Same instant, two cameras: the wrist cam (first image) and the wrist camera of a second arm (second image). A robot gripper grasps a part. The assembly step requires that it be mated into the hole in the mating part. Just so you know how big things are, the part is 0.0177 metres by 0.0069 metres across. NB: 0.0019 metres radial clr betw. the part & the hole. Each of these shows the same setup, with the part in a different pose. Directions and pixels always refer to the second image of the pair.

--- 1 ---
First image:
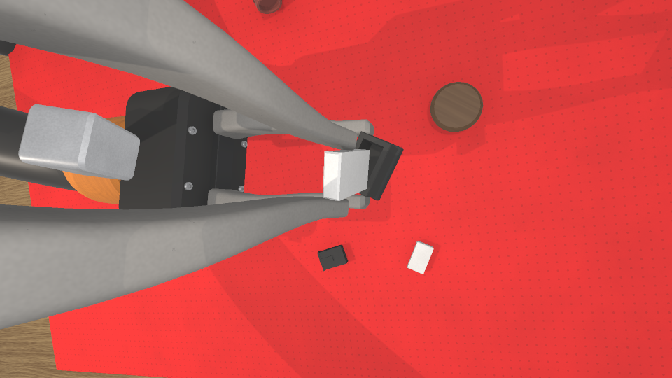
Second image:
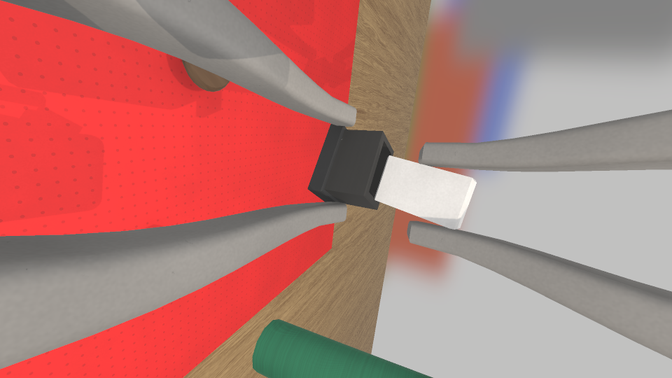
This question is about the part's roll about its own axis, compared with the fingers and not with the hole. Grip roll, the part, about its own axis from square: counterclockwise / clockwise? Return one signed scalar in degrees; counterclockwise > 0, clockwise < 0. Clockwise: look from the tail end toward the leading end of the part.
0
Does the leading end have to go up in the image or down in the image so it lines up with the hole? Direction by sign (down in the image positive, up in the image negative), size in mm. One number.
-2.4
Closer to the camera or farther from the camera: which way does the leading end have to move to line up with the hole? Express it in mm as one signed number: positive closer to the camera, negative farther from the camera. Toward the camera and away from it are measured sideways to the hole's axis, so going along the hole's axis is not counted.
-0.2
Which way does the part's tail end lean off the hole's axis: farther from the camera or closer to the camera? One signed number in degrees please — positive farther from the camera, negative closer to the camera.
-4
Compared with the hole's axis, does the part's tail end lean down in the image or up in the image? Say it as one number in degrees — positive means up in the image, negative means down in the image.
-10

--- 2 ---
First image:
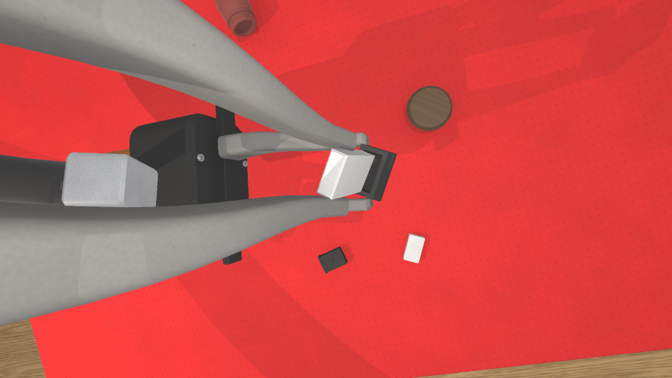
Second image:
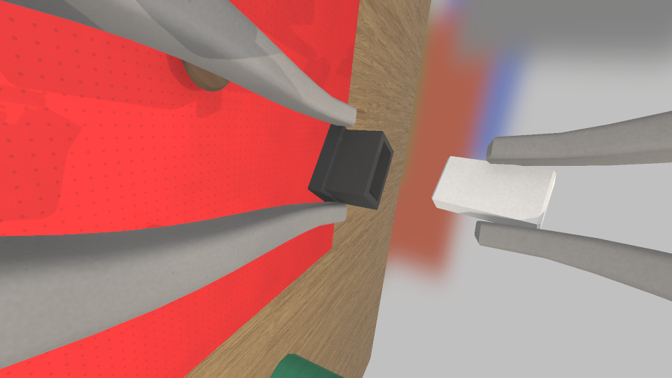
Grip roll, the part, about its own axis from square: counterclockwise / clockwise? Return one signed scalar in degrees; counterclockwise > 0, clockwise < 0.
-18
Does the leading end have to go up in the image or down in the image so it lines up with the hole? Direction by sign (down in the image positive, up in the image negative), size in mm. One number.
-1.0
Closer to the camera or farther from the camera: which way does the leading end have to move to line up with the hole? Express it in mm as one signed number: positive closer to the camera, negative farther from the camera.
1.9
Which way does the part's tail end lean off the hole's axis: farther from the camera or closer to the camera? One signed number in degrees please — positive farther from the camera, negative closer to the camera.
-10
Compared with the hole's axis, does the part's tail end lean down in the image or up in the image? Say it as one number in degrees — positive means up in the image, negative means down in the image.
-4

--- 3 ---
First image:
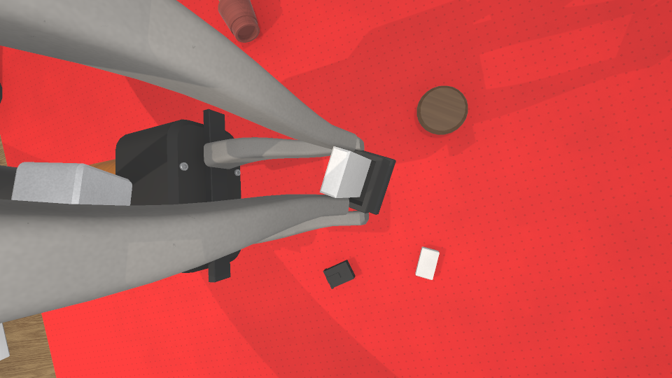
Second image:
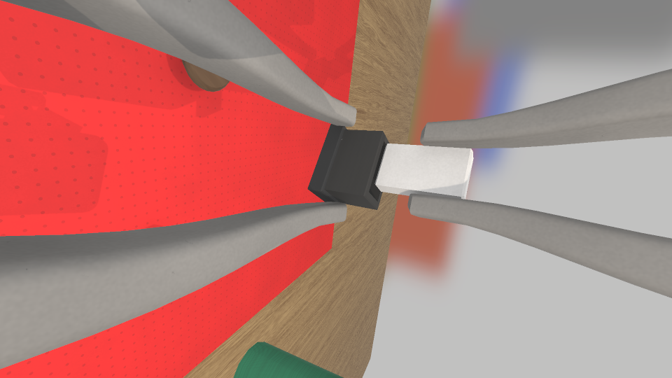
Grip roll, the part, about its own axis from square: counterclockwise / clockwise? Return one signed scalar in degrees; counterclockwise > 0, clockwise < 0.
-11
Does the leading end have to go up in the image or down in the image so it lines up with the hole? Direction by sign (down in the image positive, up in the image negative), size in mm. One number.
1.7
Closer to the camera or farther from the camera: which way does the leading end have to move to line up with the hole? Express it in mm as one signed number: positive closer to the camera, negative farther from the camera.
0.7
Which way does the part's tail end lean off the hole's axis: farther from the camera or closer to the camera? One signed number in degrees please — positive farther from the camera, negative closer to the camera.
0
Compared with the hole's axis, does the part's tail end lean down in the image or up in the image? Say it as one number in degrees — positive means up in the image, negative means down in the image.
0

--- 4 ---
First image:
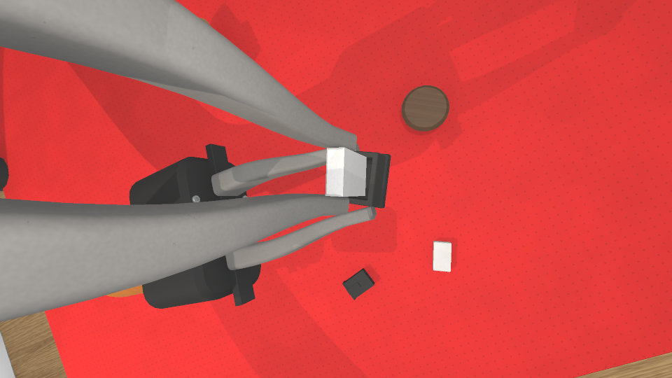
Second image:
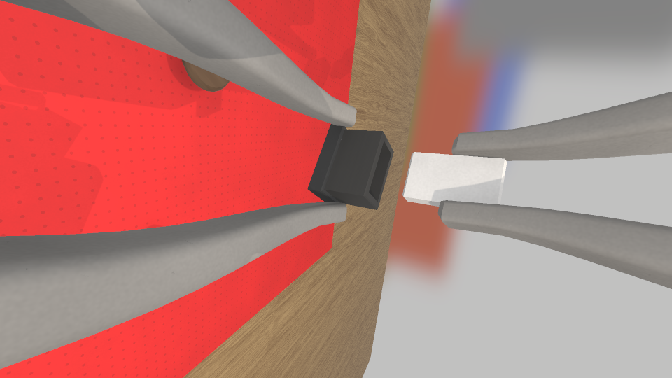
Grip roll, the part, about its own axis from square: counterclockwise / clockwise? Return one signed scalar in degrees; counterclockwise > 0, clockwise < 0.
5
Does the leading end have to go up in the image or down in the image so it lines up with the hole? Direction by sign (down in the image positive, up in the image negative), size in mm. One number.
-0.7
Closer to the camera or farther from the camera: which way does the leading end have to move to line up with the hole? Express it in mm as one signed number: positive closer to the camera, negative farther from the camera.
2.8
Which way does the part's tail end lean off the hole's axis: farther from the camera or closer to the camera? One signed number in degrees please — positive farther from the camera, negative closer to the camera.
0
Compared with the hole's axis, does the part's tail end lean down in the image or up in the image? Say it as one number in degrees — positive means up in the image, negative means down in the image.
0
